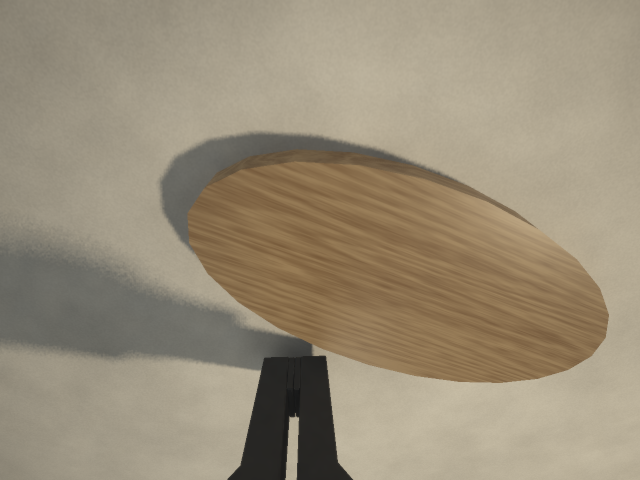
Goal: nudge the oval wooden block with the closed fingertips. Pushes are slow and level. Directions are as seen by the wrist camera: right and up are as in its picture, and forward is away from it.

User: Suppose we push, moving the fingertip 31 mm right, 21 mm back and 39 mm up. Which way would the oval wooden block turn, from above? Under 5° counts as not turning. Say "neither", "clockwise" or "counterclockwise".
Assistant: clockwise

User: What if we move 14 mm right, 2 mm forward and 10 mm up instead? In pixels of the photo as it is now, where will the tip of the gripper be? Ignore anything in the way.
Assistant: (331, 345)

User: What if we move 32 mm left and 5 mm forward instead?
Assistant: (220, 366)

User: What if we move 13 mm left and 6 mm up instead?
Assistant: (263, 355)

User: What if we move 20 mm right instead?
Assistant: (345, 371)

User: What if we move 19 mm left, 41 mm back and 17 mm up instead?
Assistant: (218, 367)
